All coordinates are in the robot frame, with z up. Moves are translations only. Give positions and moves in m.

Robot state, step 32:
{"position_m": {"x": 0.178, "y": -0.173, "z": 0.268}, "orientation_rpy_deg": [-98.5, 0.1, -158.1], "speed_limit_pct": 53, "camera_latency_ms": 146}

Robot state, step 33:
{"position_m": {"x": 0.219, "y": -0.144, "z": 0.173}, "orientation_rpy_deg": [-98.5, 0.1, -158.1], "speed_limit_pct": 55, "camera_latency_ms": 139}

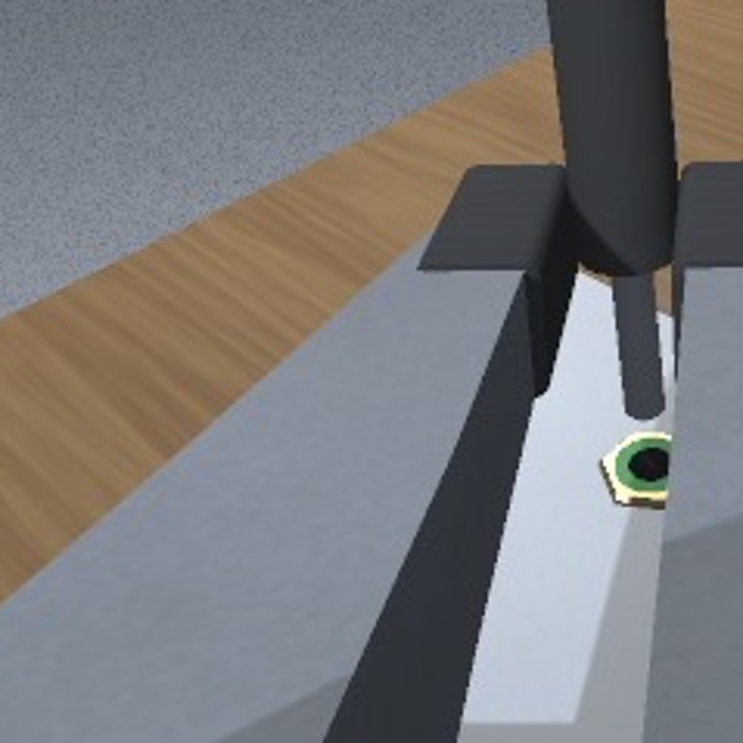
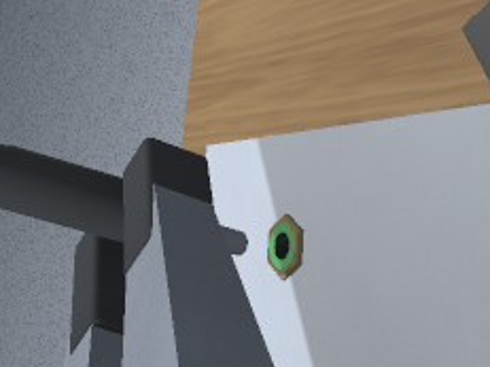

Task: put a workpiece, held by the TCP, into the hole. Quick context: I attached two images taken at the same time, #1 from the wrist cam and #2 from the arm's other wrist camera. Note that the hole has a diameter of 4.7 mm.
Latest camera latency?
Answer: 139 ms

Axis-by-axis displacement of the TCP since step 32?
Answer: {"x": 0.041, "y": 0.029, "z": -0.095}

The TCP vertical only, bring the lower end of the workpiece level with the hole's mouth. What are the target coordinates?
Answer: {"x": 0.219, "y": -0.144, "z": 0.164}

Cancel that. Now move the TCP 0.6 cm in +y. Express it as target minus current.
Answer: {"x": 0.000, "y": 0.006, "z": 0.000}
